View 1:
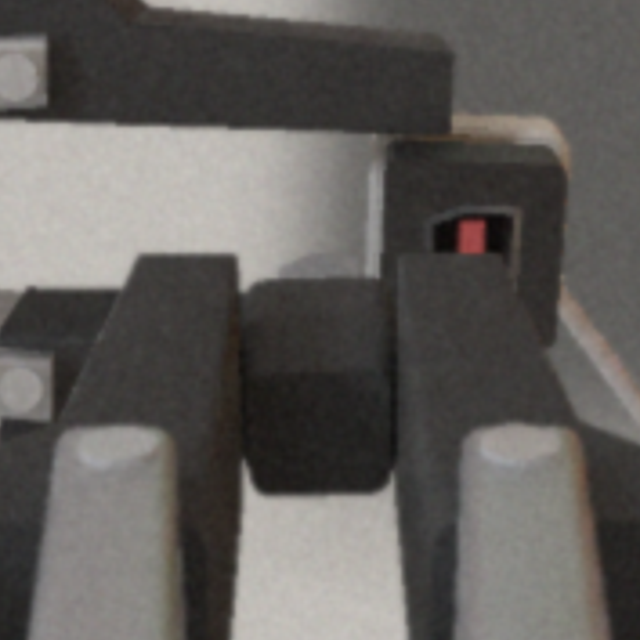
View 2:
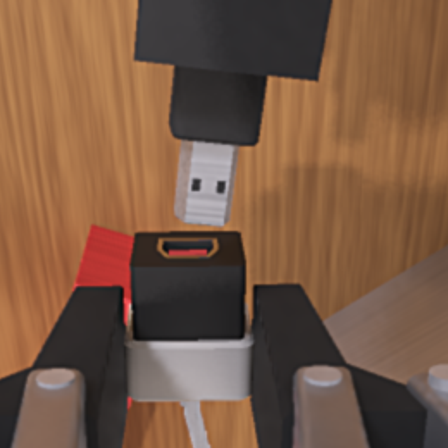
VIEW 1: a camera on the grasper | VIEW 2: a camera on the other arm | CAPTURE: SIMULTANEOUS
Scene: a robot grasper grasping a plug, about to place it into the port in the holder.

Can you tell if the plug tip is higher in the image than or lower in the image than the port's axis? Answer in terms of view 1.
lower

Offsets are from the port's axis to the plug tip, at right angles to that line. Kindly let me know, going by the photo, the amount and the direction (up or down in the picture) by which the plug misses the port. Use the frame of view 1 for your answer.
Down, 2 mm

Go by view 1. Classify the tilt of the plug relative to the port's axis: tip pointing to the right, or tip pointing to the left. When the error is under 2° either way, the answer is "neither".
left

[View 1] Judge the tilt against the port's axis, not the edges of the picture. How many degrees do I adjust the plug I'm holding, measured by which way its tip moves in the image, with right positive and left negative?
2.5°

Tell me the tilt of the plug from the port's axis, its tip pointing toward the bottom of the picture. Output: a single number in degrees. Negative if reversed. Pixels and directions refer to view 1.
-6.9

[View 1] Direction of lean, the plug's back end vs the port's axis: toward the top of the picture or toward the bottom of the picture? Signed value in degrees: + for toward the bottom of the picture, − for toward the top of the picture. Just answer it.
6.9
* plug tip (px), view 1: [319, 293]
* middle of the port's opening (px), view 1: [471, 255]
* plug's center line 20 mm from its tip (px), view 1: [319, 375]
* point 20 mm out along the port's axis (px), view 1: [480, 303]
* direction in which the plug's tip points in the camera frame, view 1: [-0.01, -0.40, 0.92]
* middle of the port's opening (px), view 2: [187, 247]
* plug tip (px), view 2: [201, 218]
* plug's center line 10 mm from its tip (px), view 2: [210, 150]
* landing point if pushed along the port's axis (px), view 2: [202, 279]
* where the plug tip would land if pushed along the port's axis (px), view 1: [323, 270]
